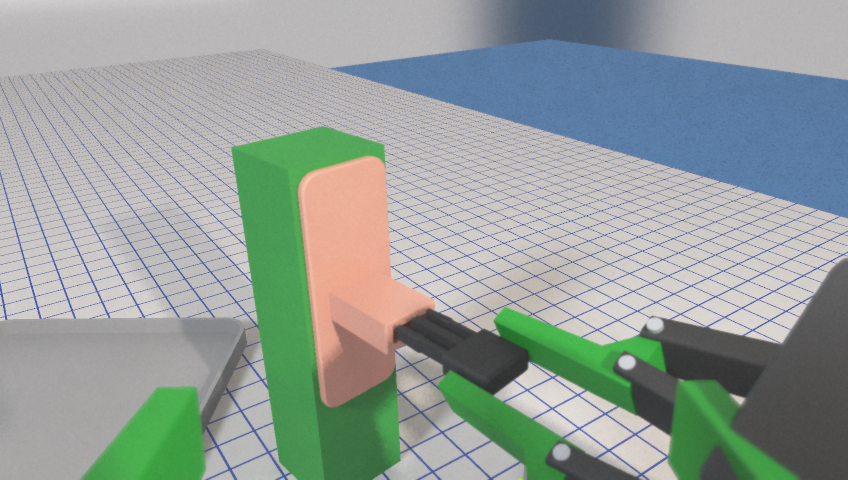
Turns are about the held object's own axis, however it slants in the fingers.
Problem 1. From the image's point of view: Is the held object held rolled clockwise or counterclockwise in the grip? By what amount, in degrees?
23.4 degrees clockwise
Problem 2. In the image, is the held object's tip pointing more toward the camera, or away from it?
away
